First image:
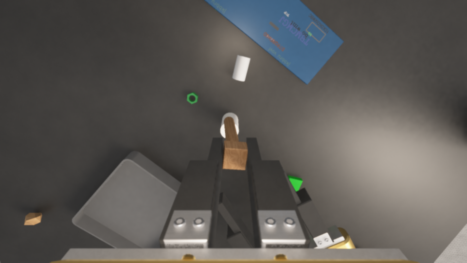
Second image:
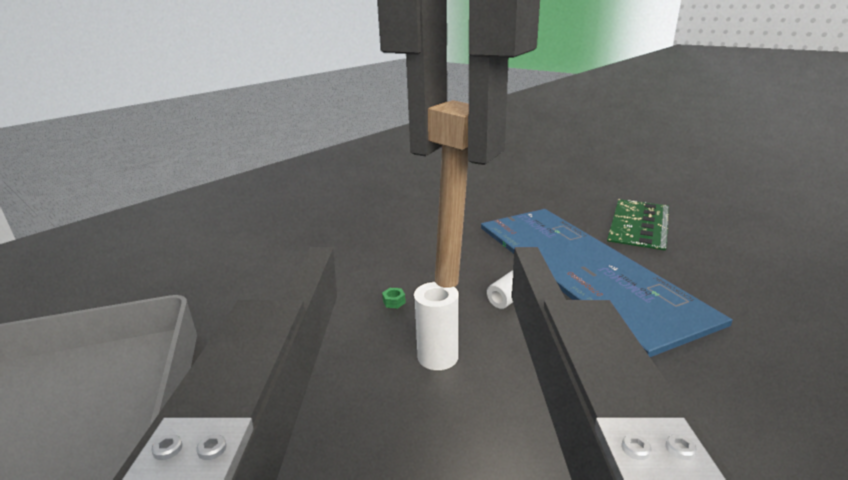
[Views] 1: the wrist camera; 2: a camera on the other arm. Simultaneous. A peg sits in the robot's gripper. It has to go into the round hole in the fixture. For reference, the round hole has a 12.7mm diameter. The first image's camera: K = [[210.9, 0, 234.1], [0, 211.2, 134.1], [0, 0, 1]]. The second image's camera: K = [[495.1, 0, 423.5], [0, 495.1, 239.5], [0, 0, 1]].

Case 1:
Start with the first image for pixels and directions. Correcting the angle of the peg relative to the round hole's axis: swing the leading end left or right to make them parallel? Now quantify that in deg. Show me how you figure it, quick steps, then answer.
Leading end at x=228, y=121
50 mm back along its center line: x=231, y=138
If it were straight, that would be at x=227, y=138
The difference has a component of 4.1 px right
At about 1.03 px/mm, that's 4.1 / 1.03 = 4.0 mm
Its rear end leans asin(4.0 / 50) = 5° that way, so its leading end points left
So: Right, 5°
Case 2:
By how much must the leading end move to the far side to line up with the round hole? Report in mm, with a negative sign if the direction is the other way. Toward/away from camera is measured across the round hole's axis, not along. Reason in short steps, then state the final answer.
The first image: leading end at x=228, y=121, round hole at x=229, y=130
The second image: leading end at x=446, y=281, round hole at x=436, y=294
Let g be the gap along the axis, d the offset away from the first image's camera, and s the offset to the right in the first image
s ≈ -1.4 mm
In the first image it looks -11.0 mm out along the axis: 0.37 g + 0.93 d + 0.01 s = -11.0
In the second image it looks 6.6 mm out along the axis: 0.83 g - 0.46 d - 0.31 s = 6.6
Solving: g = 0.7 mm, d = -12.1 mm
So: 12.1
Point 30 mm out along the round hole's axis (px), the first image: x=228, y=141
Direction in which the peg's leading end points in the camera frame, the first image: [-0.08, -0.39, 0.92]
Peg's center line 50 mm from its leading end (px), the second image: x=452, y=194
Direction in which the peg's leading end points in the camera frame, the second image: [-0.03, 0.87, 0.50]
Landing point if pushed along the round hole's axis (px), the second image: x=446, y=282
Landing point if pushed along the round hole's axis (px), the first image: x=228, y=121
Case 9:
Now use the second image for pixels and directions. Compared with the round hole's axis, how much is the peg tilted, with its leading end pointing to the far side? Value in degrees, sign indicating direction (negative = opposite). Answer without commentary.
2
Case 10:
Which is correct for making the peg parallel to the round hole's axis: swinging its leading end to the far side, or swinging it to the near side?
Near side
